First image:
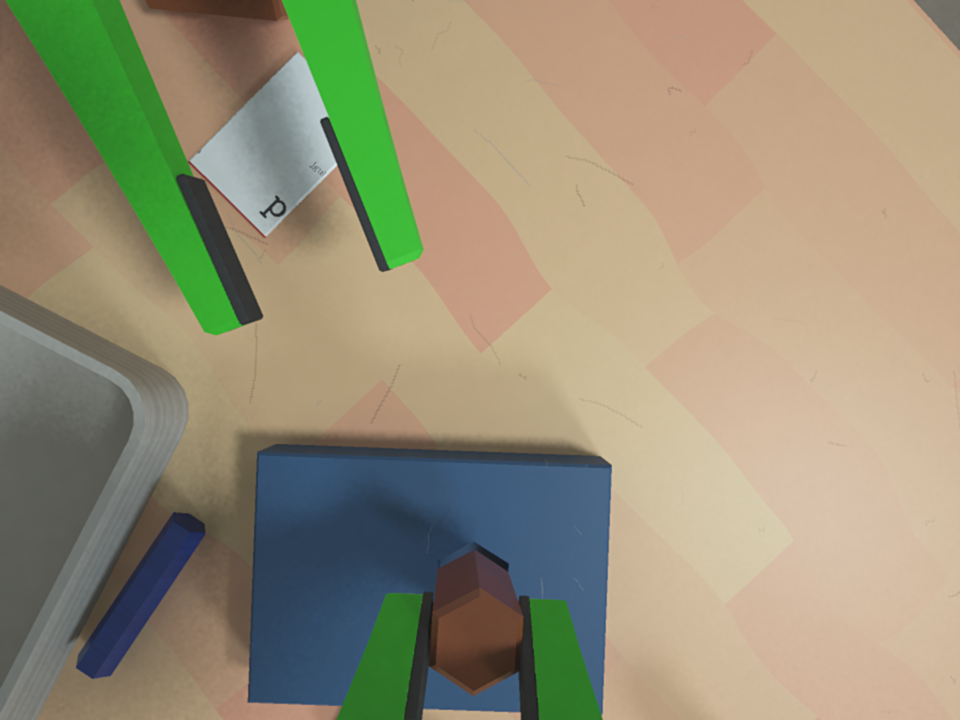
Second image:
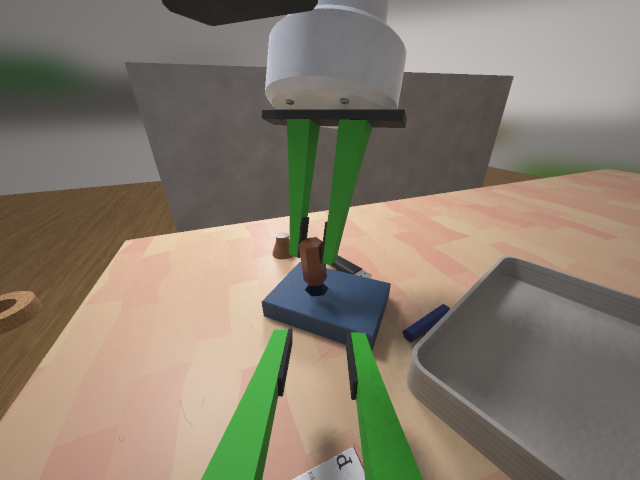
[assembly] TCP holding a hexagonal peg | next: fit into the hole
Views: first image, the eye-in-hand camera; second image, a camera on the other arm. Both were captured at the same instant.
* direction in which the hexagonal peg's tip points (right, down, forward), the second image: [0.08, 0.85, 0.52]
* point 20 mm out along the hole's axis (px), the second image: (316, 267)
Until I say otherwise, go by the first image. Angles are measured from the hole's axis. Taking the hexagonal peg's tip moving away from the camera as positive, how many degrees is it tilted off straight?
5°
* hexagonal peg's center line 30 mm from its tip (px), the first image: (475, 636)
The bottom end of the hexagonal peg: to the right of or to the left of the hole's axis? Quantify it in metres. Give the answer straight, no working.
0.000 m
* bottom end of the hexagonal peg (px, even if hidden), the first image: (471, 589)
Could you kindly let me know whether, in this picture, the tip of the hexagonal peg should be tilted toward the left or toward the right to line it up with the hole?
The tip should be tilted toward the right.
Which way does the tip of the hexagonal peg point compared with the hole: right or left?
Left
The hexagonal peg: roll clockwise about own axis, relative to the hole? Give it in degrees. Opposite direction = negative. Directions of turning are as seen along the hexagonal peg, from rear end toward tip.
1
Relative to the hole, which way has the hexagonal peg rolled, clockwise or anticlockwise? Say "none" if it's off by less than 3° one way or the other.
none
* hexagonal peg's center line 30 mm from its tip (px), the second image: (311, 246)
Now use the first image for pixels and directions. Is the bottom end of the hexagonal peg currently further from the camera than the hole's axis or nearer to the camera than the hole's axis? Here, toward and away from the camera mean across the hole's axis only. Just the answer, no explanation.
nearer
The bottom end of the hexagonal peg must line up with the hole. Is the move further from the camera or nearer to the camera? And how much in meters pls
further, 0.002 m
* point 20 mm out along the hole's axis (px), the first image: (471, 616)
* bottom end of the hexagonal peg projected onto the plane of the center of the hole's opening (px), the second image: (315, 290)
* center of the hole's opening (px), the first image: (472, 582)
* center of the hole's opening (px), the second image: (316, 288)
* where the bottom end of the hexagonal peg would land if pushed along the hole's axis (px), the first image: (472, 574)
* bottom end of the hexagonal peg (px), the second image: (315, 279)
